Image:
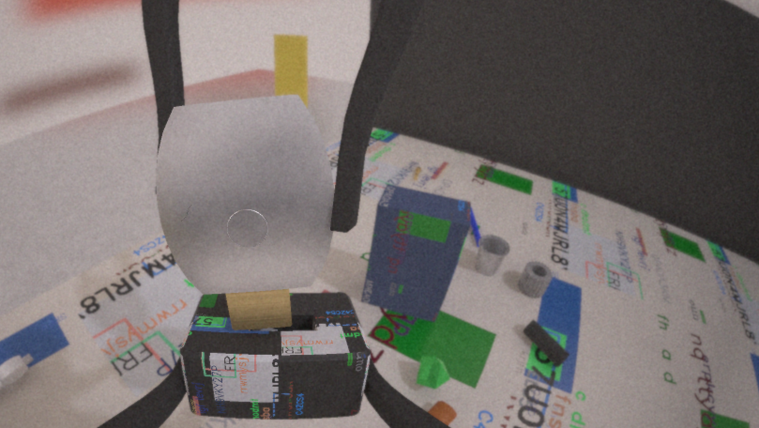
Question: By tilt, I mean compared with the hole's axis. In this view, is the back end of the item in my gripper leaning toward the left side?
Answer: Yes
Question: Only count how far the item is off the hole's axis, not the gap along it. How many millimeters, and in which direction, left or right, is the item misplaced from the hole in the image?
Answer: 6.1 mm, left
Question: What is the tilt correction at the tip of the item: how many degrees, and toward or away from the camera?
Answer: 4° toward the camera
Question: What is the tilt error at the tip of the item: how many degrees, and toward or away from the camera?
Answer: 4° away from the camera
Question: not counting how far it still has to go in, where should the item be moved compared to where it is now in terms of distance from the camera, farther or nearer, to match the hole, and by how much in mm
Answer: farther, 3.6 mm
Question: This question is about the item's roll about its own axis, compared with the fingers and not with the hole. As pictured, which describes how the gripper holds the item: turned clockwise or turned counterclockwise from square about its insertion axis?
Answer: It's held turned counterclockwise from square.
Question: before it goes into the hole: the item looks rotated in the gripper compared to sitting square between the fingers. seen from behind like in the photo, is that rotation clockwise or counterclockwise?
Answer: counterclockwise
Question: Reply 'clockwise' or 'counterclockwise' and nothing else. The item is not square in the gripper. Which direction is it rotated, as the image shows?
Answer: counterclockwise
